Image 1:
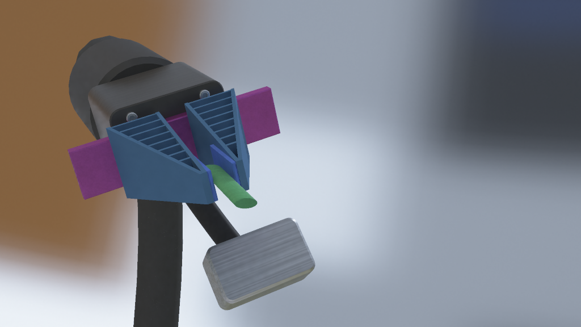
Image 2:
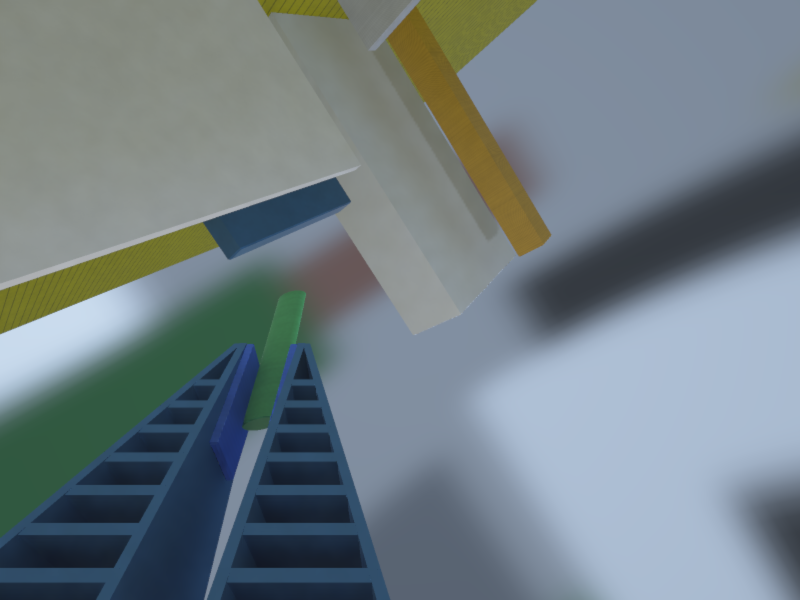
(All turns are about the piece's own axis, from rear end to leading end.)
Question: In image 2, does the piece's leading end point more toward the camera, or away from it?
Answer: Away
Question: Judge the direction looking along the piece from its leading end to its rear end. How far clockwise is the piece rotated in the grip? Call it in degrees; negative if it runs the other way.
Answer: 18
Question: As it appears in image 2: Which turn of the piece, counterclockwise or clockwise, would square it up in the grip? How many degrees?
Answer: Clockwise, 18°
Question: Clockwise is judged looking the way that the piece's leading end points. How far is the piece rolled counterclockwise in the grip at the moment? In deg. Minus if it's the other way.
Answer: 18
